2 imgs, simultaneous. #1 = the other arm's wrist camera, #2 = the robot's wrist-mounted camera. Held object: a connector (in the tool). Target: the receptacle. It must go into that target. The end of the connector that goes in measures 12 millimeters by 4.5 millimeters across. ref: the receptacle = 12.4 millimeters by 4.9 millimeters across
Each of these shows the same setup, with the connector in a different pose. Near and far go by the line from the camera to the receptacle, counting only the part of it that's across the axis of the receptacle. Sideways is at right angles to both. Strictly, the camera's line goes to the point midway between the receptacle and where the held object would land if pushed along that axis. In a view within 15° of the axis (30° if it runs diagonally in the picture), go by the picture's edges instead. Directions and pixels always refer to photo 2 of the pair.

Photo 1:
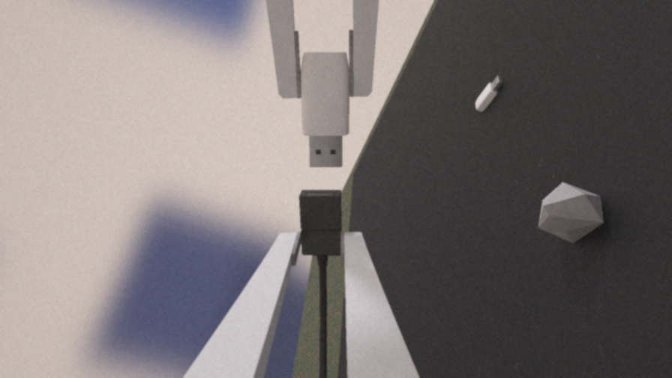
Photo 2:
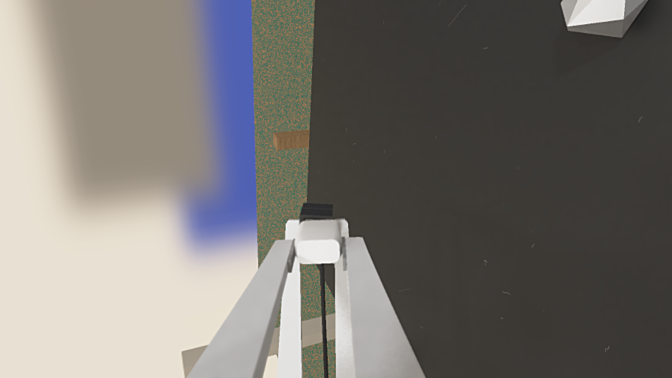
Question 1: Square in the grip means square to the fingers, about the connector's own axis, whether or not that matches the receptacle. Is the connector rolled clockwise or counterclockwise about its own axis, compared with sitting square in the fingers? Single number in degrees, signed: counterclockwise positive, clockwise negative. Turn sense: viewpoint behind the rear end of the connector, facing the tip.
0

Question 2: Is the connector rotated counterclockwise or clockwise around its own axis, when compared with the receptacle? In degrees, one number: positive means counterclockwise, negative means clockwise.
5

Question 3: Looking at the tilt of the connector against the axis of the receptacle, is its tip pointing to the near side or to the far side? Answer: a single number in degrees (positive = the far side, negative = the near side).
3

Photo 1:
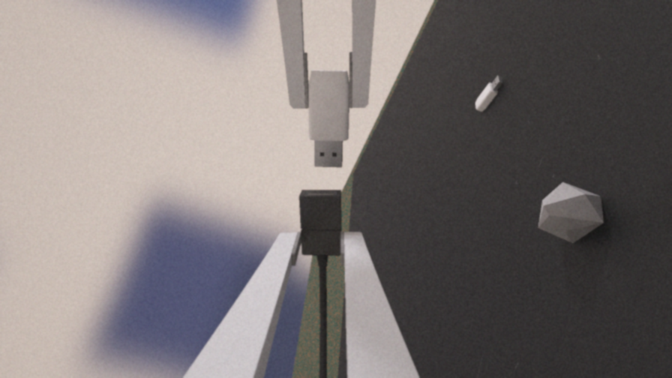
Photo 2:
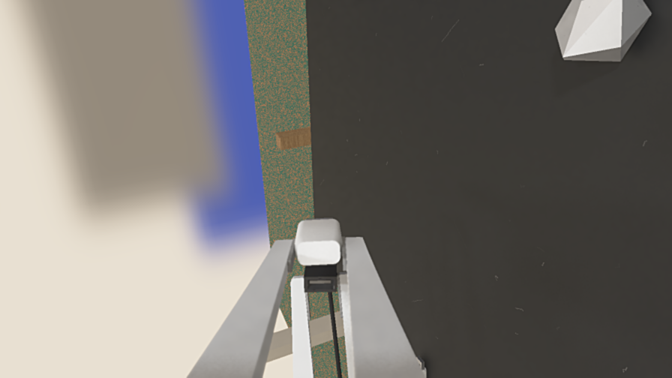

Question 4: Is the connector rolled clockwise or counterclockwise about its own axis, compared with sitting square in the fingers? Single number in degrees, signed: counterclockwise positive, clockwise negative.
0

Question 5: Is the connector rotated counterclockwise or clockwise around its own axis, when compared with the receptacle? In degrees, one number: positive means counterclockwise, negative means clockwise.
1

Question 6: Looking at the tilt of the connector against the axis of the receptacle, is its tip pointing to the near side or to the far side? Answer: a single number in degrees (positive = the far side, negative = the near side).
3

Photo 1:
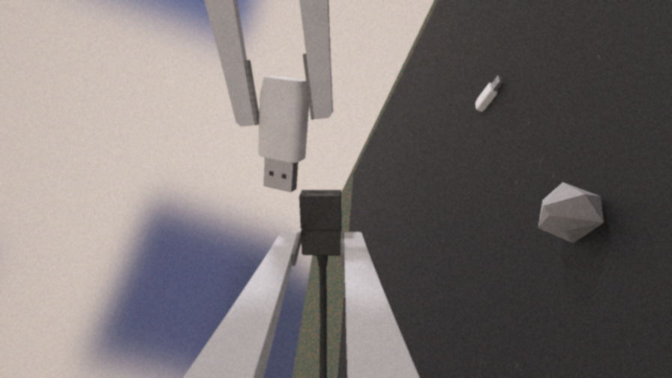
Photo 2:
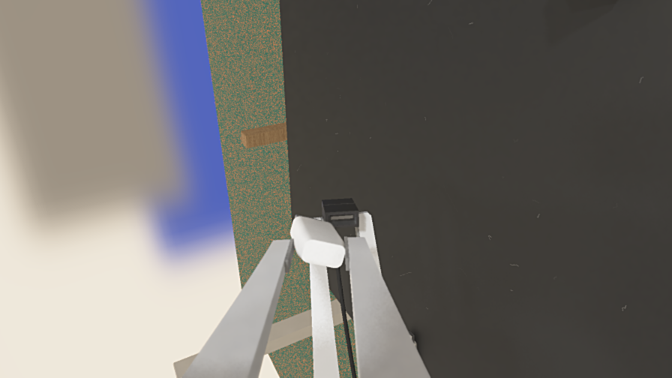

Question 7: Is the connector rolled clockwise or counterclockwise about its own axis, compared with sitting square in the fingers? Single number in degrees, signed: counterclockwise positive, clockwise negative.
-18

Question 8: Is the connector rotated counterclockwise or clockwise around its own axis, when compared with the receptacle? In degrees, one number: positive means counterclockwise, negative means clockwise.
-18

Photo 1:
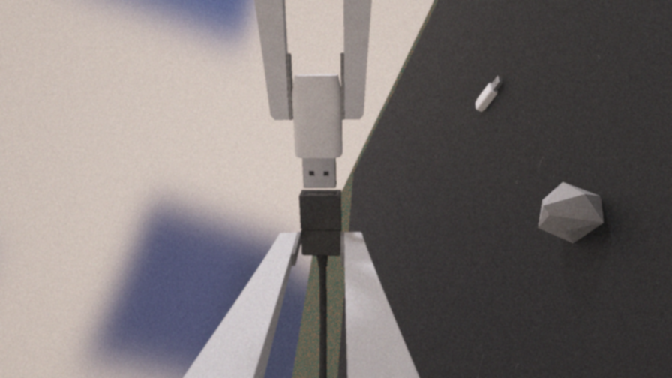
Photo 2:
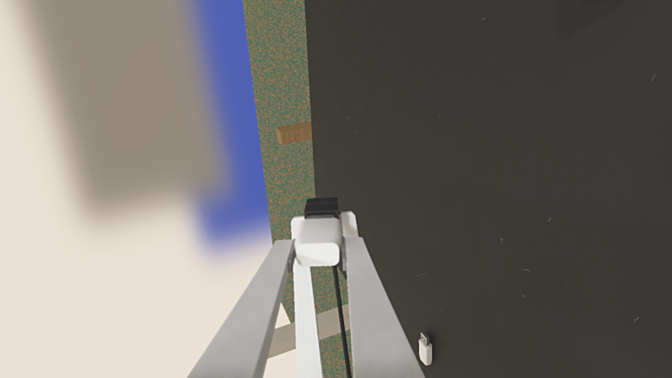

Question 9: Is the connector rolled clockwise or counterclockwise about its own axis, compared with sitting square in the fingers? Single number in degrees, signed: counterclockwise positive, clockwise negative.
0

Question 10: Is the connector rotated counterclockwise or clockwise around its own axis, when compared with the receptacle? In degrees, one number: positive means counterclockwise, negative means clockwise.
0

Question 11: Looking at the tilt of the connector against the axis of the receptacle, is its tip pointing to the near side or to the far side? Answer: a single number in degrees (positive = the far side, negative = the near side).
0

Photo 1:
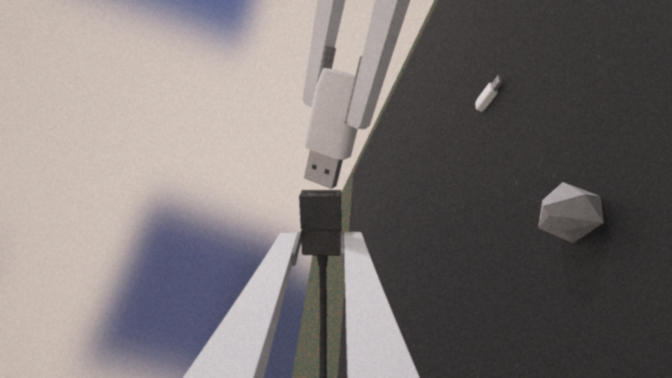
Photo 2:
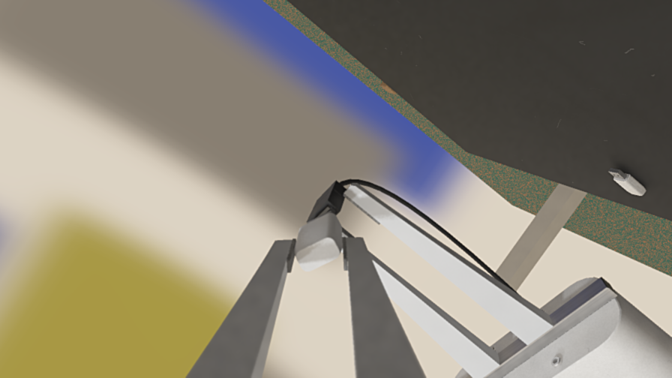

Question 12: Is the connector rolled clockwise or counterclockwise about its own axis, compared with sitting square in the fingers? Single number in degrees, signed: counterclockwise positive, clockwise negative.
25

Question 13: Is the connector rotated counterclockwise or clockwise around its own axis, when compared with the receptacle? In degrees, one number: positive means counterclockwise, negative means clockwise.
-21

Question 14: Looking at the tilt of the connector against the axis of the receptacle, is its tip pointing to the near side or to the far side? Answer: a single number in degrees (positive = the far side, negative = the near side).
13

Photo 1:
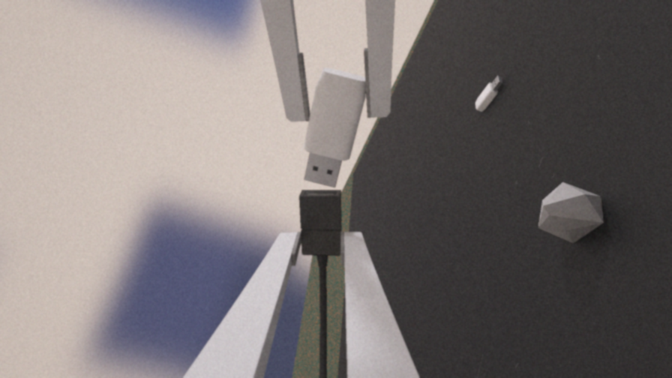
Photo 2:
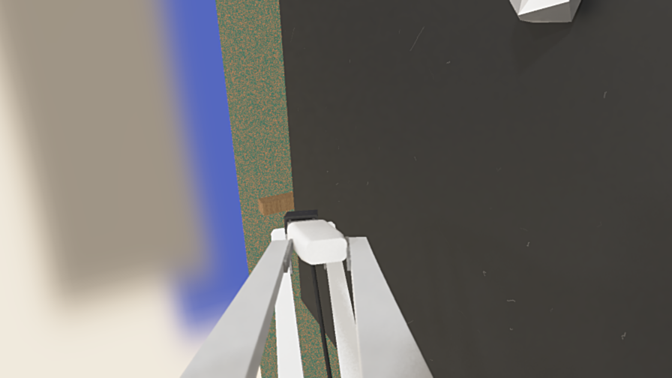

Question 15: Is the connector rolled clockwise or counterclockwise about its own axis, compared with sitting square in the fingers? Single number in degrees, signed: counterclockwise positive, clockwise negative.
-1

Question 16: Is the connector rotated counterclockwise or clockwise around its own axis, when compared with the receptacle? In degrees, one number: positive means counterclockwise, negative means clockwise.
-1

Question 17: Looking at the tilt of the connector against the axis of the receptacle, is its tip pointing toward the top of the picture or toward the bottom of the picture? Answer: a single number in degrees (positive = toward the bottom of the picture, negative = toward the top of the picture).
-5
